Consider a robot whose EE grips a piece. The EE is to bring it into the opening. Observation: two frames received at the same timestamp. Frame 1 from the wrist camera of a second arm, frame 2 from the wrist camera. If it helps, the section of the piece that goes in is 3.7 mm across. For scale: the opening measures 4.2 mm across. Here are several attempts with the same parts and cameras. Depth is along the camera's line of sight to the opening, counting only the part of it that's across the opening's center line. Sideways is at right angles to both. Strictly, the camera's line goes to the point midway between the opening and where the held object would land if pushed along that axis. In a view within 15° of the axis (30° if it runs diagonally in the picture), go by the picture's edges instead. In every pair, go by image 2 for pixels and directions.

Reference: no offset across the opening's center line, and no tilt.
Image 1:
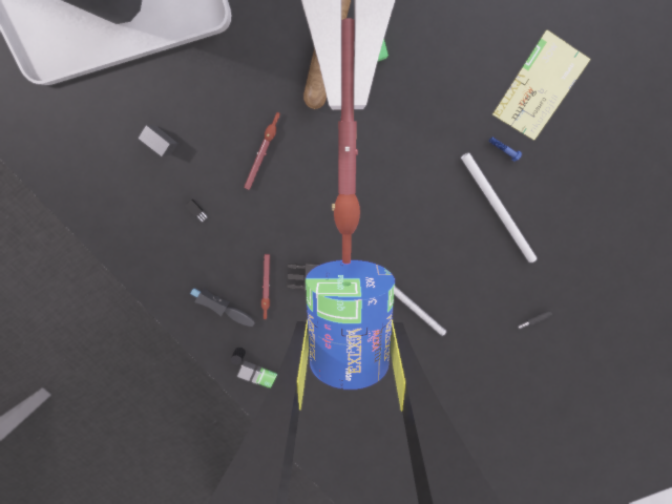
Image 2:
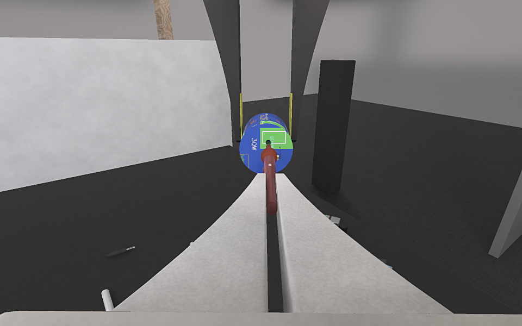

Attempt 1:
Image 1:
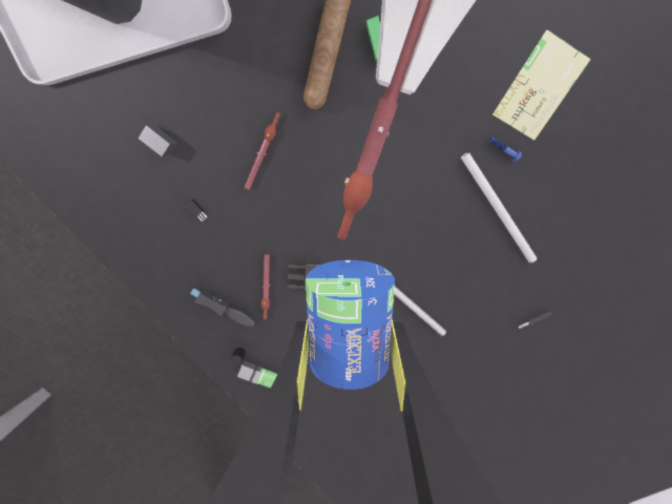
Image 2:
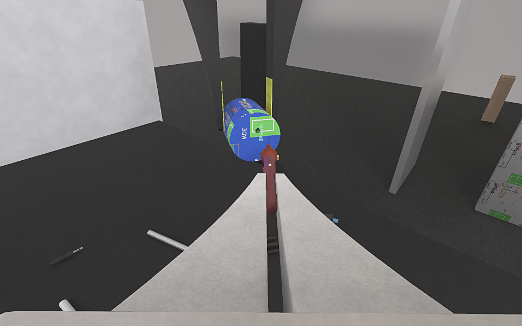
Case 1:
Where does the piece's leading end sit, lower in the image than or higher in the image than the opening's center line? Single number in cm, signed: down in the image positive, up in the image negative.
0.48

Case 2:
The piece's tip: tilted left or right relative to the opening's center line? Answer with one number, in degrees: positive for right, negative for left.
17

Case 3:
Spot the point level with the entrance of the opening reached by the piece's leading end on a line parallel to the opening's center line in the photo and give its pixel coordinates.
[260, 136]

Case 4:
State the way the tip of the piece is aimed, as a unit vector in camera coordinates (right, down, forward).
[0.01, -0.34, 0.94]

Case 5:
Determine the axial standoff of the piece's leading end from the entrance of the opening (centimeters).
2.02

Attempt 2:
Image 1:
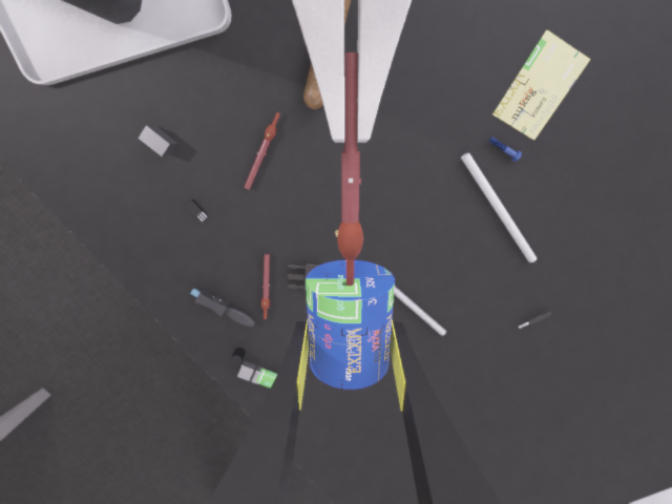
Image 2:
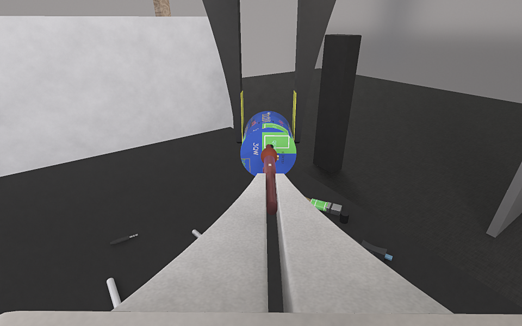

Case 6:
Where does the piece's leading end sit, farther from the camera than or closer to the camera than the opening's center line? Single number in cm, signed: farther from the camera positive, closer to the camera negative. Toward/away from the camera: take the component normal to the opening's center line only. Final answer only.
-0.06

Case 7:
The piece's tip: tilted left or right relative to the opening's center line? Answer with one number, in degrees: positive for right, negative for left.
-1

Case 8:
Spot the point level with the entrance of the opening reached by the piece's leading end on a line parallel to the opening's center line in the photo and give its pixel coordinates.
[268, 146]

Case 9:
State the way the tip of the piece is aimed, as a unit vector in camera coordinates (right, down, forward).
[0.01, -0.34, 0.94]

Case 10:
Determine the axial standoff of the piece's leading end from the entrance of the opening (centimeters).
0.03

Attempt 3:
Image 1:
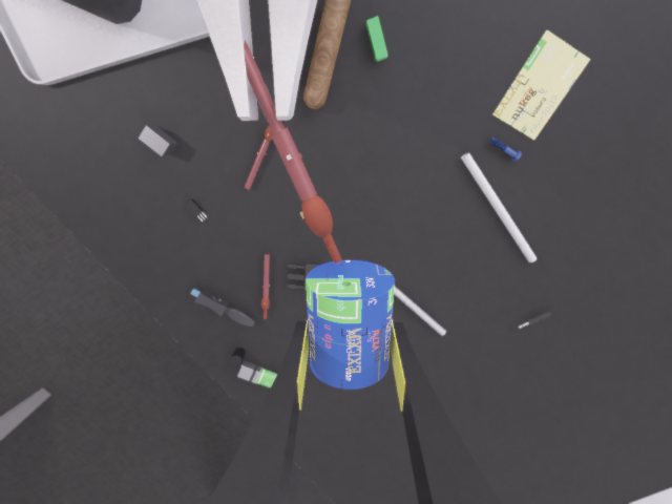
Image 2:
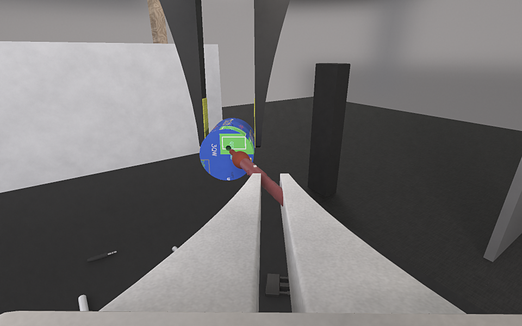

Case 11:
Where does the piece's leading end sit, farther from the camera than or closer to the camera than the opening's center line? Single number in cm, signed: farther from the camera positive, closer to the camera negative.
-0.23

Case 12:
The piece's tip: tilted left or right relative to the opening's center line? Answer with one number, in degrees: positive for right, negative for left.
-19

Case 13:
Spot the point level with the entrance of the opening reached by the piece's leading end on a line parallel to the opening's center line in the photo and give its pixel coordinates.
[233, 147]

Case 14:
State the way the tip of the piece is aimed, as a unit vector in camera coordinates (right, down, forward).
[-0.36, -0.28, 0.89]

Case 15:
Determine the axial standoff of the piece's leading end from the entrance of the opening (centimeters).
1.14

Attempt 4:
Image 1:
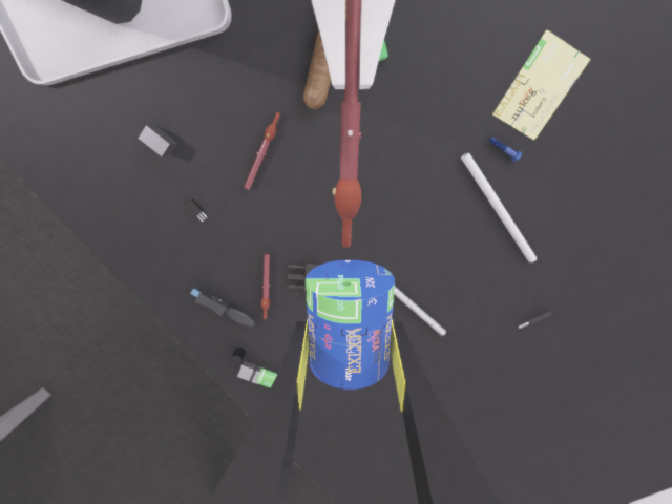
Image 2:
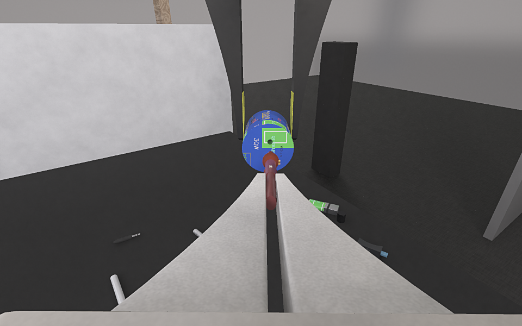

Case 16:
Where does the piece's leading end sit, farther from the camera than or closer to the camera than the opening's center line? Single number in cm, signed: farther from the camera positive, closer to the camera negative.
0.26

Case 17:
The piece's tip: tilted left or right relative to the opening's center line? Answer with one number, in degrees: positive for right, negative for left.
1

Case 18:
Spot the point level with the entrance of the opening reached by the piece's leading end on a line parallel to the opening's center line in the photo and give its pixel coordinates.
[270, 145]

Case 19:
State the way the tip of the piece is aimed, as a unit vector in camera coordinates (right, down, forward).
[0.03, -0.26, 0.97]

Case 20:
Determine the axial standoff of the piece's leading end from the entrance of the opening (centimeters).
1.73

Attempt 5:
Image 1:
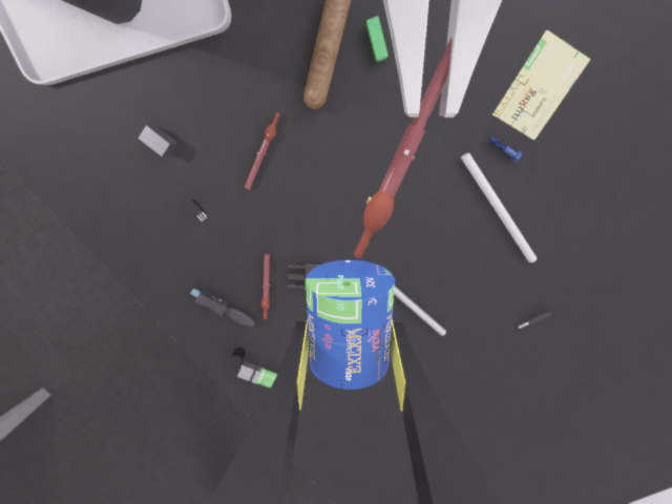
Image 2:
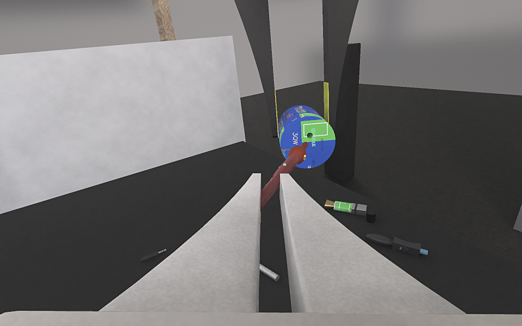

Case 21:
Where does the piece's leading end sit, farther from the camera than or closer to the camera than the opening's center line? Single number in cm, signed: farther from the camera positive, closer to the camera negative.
0.01

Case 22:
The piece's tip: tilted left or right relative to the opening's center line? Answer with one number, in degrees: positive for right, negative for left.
20

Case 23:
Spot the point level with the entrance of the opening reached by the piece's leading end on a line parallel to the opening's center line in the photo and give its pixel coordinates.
[303, 139]

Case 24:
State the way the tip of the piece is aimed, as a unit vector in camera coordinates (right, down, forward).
[0.38, -0.36, 0.85]

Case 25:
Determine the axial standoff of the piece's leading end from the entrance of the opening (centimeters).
1.24
